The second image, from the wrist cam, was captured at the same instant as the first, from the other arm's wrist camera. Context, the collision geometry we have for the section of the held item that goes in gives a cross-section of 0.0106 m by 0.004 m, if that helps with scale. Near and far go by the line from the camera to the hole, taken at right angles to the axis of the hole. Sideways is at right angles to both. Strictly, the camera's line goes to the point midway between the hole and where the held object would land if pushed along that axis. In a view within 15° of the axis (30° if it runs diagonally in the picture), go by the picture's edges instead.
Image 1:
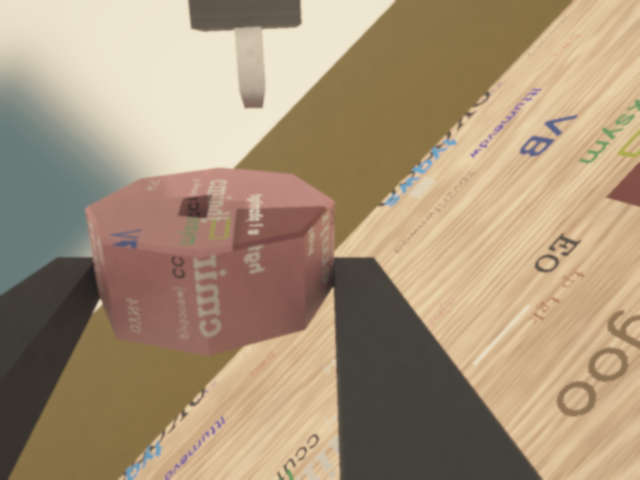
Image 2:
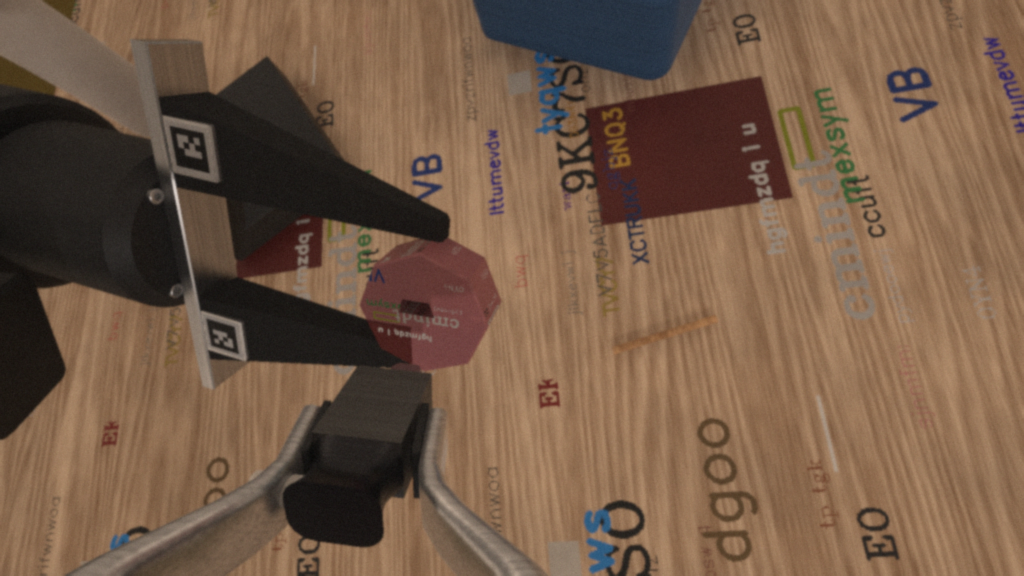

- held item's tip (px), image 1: (254, 106)
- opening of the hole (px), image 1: (194, 206)
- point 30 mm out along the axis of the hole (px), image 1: (177, 8)
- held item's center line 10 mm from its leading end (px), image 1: (249, 40)
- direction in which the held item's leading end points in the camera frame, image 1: [0.04, 0.96, 0.29]
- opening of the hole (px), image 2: (415, 308)
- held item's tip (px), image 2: (409, 368)
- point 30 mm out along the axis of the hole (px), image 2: (367, 367)
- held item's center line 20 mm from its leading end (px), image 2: (385, 415)
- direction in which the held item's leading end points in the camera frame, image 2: [0.11, -0.42, 0.90]
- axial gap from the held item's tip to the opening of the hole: 15.0 mm
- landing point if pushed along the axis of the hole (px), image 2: (429, 339)
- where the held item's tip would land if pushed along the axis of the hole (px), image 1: (258, 195)

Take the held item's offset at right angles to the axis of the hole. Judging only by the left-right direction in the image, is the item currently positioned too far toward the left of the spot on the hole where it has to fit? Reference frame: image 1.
No

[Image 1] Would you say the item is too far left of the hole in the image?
No

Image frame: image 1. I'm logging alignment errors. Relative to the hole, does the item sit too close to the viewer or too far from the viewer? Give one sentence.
It sits too far from the viewer.

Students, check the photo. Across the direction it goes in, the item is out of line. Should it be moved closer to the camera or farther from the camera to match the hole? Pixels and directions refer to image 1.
Closer

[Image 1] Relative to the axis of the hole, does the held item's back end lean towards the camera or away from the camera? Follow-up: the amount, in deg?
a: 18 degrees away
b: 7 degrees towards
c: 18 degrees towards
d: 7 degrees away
d

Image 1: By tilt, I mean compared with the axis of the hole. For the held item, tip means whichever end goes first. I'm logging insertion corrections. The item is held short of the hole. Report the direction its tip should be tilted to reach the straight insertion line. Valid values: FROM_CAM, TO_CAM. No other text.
FROM_CAM

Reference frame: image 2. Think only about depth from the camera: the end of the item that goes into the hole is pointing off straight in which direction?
Away from the camera
